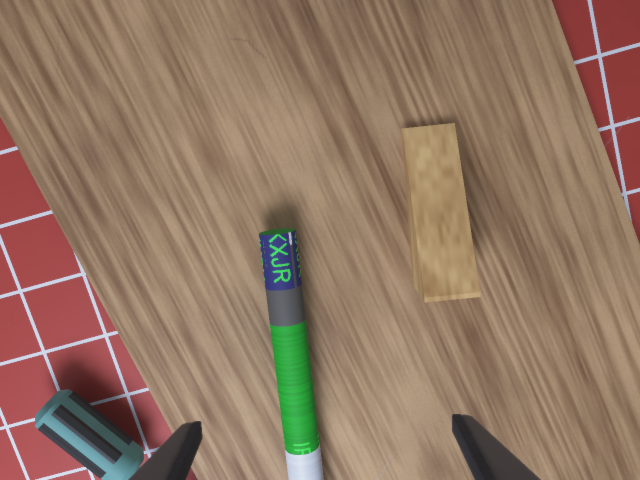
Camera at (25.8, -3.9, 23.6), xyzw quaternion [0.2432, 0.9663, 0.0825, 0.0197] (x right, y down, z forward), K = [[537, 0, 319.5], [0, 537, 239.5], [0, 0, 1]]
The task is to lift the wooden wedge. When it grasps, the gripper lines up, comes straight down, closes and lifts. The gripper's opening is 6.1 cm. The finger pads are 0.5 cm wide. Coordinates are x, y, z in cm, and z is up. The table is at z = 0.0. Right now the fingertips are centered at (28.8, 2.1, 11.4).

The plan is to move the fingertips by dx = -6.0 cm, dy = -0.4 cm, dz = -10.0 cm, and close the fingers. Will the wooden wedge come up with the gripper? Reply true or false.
true
